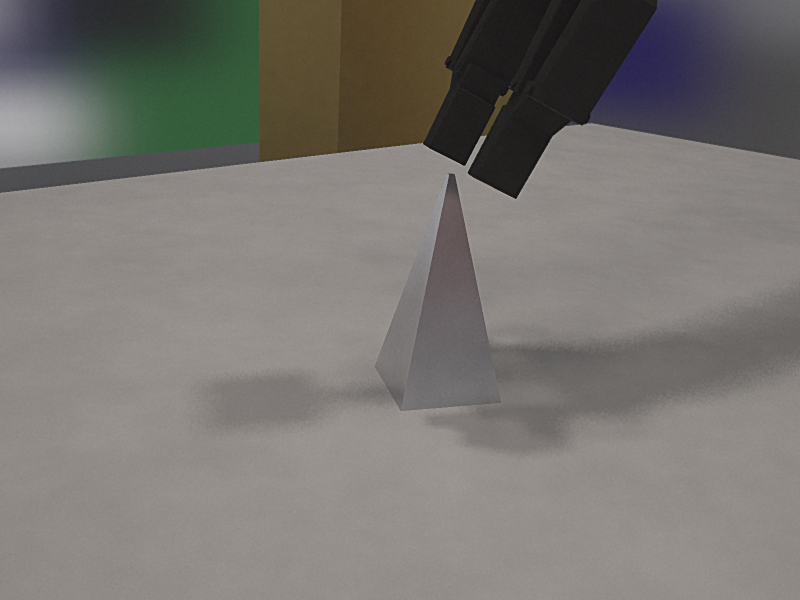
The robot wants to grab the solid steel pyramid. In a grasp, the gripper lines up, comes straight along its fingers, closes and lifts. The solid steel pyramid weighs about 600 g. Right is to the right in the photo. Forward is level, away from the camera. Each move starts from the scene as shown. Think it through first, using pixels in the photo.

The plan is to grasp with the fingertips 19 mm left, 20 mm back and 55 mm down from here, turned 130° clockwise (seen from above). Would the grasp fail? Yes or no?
Open fingertips: [359, 291] and [474, 315]
Their height above the table: 46 mm
Way in: clear.
The fingers overlap it by 6 mm from their tips.
They meet a corner or a slope.
That's too steep for friction to hold.
Answer: Yes

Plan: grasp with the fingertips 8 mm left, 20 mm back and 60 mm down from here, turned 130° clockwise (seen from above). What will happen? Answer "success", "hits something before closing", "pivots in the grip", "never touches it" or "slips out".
Open fingertips: [382, 303] and [497, 328]
Their height above the table: 41 mm
Way in: clear.
The fingers overlap it by 15 mm from their tips.
They meet a corner or a slope.
That's too steep for friction to hold.
Answer: slips out

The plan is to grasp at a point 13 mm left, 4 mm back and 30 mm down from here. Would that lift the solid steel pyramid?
Open fingertips: [413, 220] and [449, 255]
Their height above the table: 71 mm
Way in: clear.
The fingers overlap it by 29 mm from their tips.
Width at the pads: 16 mm
Once gripped, the pads press on it about 15° from head-on.
Weight: about 600 g
Center of mass: [439, 331]
The pads can hold that.
Answer: Yes
